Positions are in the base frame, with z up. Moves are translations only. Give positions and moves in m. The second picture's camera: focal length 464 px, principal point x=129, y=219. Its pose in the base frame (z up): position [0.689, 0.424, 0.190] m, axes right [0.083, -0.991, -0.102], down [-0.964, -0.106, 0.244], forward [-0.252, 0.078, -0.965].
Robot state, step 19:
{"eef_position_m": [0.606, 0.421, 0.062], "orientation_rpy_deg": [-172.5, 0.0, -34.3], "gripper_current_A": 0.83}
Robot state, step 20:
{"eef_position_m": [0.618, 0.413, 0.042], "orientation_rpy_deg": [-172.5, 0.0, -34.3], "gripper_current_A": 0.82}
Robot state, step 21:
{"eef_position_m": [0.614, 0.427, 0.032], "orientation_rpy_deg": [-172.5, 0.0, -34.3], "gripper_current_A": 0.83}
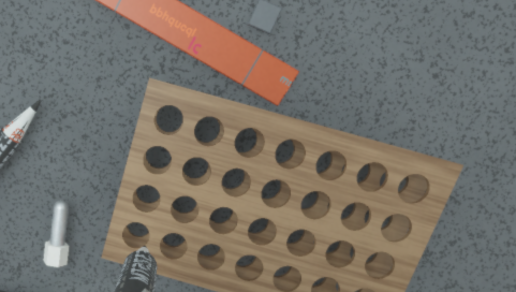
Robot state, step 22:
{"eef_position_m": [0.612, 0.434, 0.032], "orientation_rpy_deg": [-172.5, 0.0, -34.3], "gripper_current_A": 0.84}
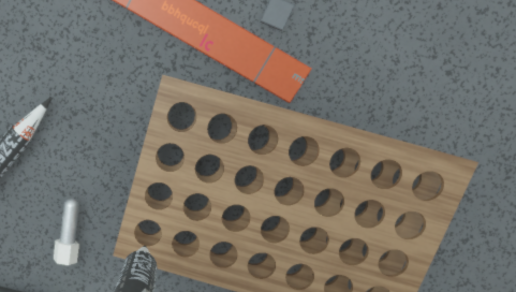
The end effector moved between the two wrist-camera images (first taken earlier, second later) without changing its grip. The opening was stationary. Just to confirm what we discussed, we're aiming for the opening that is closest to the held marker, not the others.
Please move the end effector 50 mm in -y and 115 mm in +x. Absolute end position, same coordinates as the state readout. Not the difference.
[0.727, 0.384, 0.032]

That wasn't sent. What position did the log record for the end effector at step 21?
[0.614, 0.427, 0.032]

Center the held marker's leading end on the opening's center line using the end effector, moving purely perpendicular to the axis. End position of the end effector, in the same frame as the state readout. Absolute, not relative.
[0.612, 0.434, 0.032]
